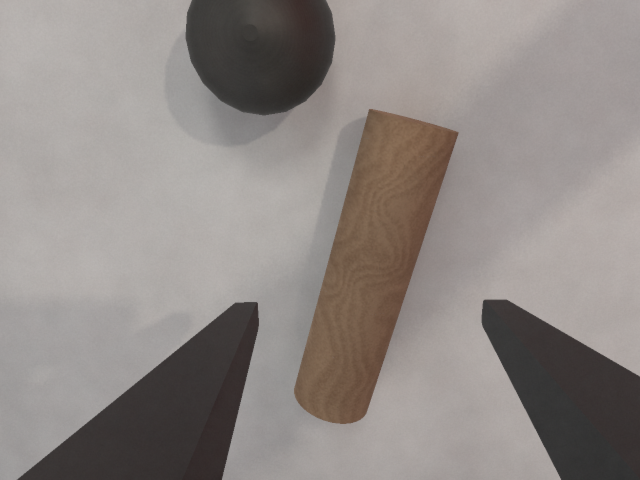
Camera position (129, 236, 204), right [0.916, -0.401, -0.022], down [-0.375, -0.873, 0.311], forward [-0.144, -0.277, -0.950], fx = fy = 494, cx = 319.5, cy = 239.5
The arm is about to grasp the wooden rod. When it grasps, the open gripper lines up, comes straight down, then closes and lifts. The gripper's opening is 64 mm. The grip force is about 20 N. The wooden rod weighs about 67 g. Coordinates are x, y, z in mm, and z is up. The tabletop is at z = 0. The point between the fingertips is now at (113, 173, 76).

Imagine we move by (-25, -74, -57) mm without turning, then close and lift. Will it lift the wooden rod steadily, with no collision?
No
